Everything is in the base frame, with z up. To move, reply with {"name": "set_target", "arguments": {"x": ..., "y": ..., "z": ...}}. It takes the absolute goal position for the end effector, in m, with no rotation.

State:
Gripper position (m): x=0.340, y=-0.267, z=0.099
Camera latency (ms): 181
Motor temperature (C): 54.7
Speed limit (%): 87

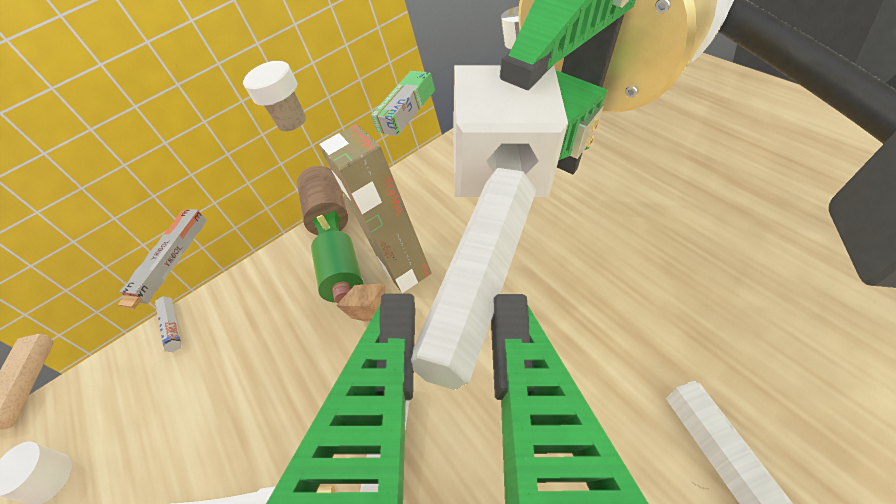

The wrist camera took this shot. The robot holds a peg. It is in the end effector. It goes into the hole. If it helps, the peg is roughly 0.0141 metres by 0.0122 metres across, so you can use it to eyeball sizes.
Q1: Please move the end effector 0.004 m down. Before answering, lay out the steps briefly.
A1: Now at x=0.340, y=-0.267, z=0.099
Move by x=0.000, y=0.000, z=-0.004
x: 0.340 + 0.000 = 0.340
y: -0.267 + 0.000 = -0.267
z: 0.099 - 0.004 = 0.095
=> {"name": "set_target", "arguments": {"x": 0.340, "y": -0.267, "z": 0.095}}
